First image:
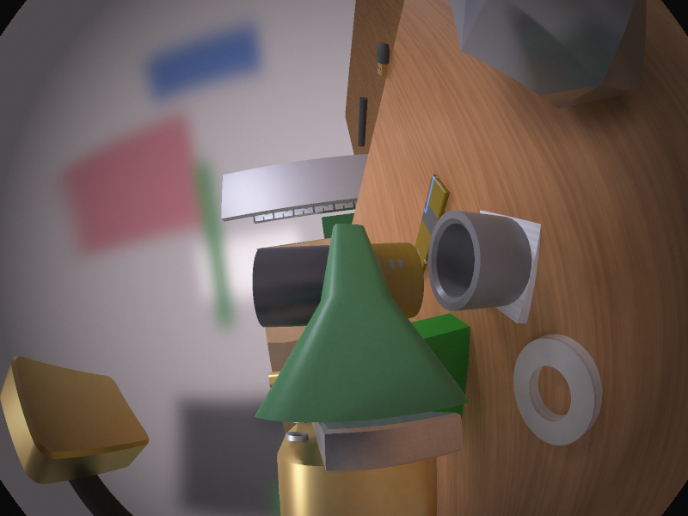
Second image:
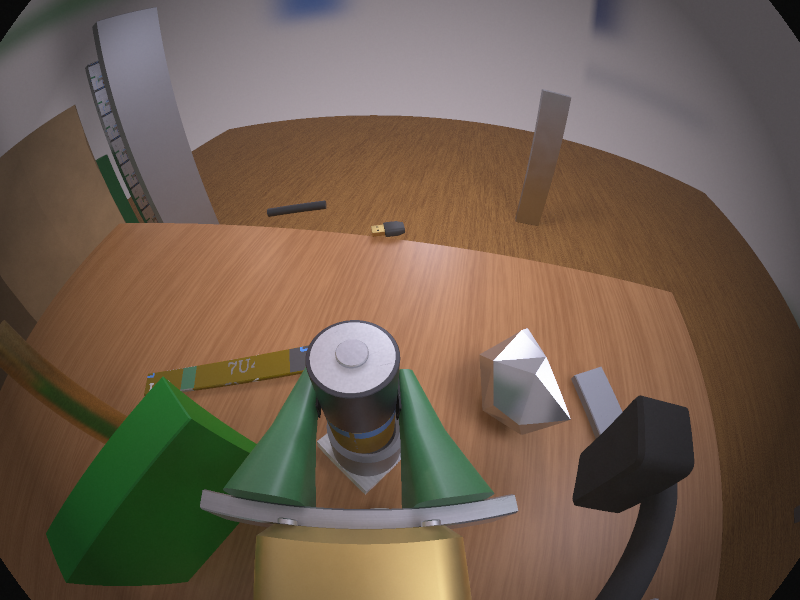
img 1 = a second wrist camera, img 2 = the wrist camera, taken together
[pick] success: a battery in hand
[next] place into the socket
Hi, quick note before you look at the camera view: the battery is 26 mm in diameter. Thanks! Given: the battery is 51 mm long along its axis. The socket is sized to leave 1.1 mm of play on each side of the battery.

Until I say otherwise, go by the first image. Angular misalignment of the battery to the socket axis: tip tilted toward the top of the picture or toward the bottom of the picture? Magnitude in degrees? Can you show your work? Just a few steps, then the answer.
Tip at [409, 280]
50 mm back along its center line: [261, 287]
If it were straight, that would be at [260, 279]
The difference has a component of 8.6 px toward the bottom of the picture
At about 3.06 px/mm, that's 8.6 / 3.06 = 2.8 mm
Its back end leans asin(2.8 / 50) = 3° that way, so its tip points toward the top of the picture
Answer: 3 degrees up
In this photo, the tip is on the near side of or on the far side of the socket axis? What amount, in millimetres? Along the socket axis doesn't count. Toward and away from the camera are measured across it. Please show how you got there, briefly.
The first image: tip at [409, 280], socket at [449, 260]
The second image: tip at [362, 424], socket at [366, 425]
Let g be the gap along the axis, d the offset away from the first image's camera, and s the offset downward in the first image
s ≈ 7.0 mm
In the first image it looks 13.9 mm out along the axis: 0.85 g + 0.52 d - 0.02 s = 13.9
In the second image it looks -1.6 mm across the axis (right is positive): -0.89 d - 0.46 s = -1.6
Solving: g = 17.6 mm, d = -1.8 mm
Answer: 1.8 mm to the near side
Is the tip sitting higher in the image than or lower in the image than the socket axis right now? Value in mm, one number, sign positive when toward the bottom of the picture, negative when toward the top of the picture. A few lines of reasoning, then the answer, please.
Tip at [409, 280], socket at [449, 260]
Gap along the axis ≈ 17.5 mm
Pushed straight in, it lands at [452, 279]
Its miss has a component of 18.8 px toward the bottom of the picture
Scale that way ≈ 2.68 px/mm
Offset = 18.8 / 2.68 = 7.0 mm
Answer: 7.0
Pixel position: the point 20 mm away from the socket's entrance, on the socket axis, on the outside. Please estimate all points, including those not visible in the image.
[401, 259]
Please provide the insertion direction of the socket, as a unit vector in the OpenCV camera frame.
[0.99, 0.02, 0.13]
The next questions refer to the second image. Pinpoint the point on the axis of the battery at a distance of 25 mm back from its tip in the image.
[358, 396]
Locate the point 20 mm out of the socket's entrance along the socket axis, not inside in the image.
[366, 406]
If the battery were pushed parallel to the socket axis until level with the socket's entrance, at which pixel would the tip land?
[363, 439]
